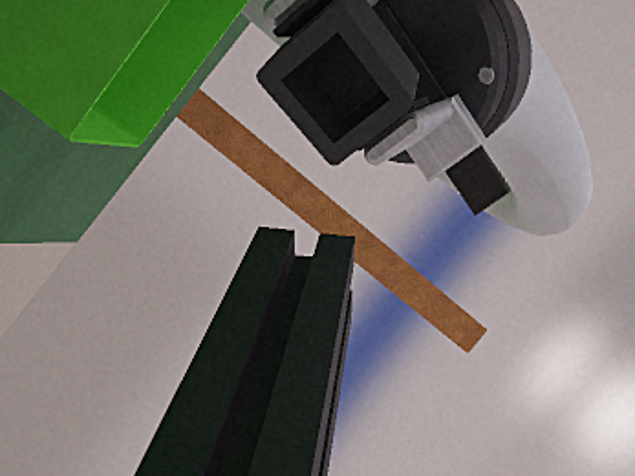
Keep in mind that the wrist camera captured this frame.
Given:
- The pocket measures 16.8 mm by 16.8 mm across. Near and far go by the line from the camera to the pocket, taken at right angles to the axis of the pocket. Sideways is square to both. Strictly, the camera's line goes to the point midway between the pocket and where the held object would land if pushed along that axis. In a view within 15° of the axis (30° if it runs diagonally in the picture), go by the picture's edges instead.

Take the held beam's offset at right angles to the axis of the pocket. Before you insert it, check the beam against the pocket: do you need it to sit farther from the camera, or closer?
Closer

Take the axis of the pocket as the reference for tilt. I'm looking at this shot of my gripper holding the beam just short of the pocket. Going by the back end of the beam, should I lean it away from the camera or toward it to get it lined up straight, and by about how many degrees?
Away from the camera, 5.9°

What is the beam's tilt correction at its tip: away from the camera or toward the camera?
The tip needs 5.9° toward the camera.

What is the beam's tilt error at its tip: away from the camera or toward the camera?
The tip is off by 5.9° away from the camera.

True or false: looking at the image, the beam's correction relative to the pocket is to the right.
False
